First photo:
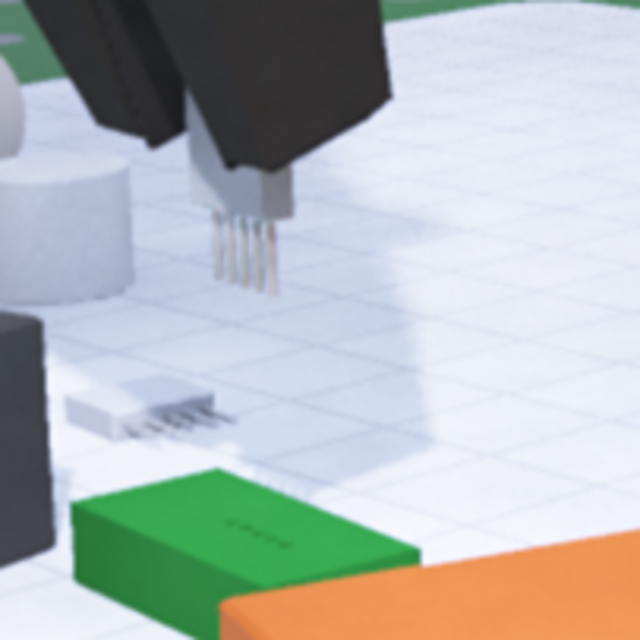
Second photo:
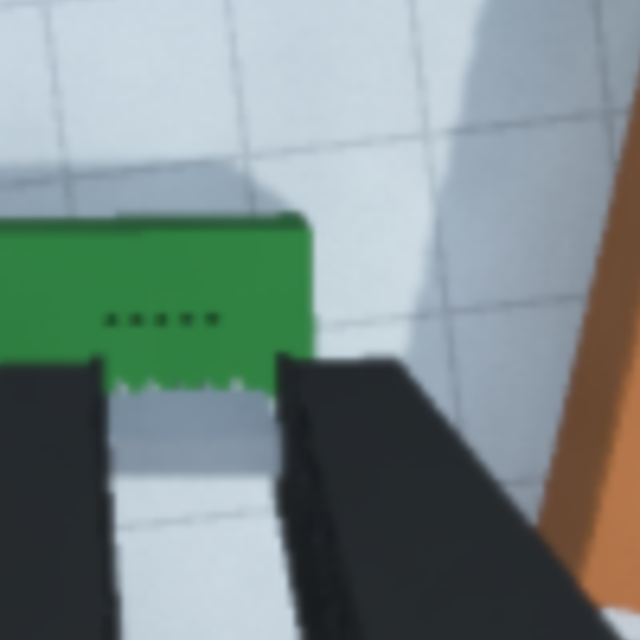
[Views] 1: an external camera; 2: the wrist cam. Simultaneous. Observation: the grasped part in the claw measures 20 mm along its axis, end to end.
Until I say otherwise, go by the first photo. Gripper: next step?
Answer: It's lined up and straight, so slide it straight in.
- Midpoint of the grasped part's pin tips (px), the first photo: (246, 287)
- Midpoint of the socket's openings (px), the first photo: (258, 532)
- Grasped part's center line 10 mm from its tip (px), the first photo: (241, 186)
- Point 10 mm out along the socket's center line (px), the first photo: (253, 434)
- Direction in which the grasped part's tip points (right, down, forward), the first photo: [0.03, 0.99, 0.13]
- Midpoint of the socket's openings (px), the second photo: (161, 319)
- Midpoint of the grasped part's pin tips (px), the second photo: (177, 386)
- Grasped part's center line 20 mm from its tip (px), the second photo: (193, 455)
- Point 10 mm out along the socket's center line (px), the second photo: (167, 345)
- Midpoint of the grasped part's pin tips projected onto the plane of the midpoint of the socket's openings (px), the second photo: (161, 319)
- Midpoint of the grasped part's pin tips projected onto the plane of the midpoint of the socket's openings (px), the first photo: (259, 532)
